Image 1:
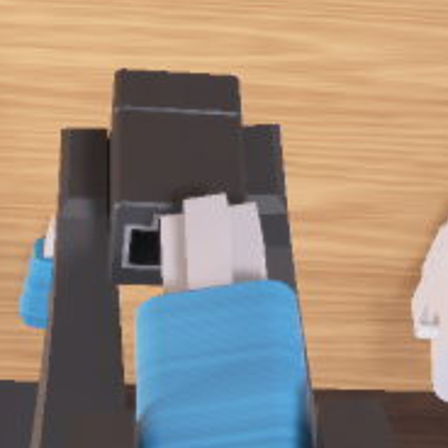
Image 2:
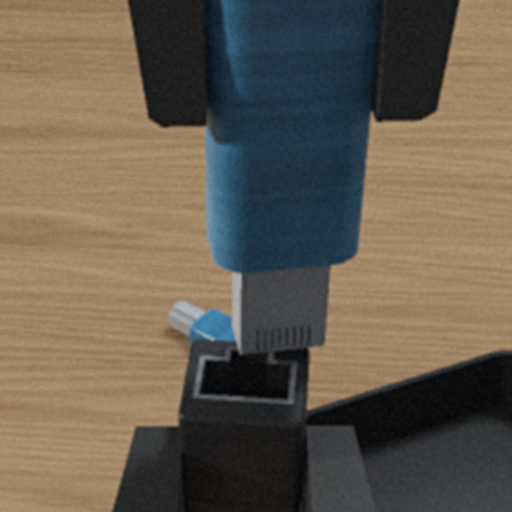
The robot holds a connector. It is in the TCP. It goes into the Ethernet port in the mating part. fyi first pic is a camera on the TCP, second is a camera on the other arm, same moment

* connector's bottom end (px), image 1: (212, 227)
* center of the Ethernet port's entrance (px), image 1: (176, 248)
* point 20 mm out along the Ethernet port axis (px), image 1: (179, 378)
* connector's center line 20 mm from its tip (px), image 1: (220, 353)
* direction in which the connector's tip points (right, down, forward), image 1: [-0.05, -0.79, 0.61]
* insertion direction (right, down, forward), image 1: [-0.04, -0.82, 0.56]
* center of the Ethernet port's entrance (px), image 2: (245, 379)
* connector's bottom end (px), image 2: (277, 336)
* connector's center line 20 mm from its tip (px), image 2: (282, 209)
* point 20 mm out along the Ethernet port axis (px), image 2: (245, 260)
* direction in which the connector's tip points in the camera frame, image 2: [-0.01, 0.75, 0.67]
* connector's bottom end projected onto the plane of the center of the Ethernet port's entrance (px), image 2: (277, 347)
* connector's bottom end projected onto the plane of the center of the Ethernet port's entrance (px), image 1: (211, 214)
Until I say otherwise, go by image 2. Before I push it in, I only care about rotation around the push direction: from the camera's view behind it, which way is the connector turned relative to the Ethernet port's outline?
Counterclockwise
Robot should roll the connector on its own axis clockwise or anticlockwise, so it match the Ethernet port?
clockwise
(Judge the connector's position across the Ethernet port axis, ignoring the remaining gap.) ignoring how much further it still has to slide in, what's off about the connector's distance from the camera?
it's too far
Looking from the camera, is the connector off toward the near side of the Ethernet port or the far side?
Far side
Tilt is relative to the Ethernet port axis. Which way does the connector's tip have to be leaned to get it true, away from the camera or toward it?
Away
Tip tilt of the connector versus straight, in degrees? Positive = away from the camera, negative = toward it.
-3°
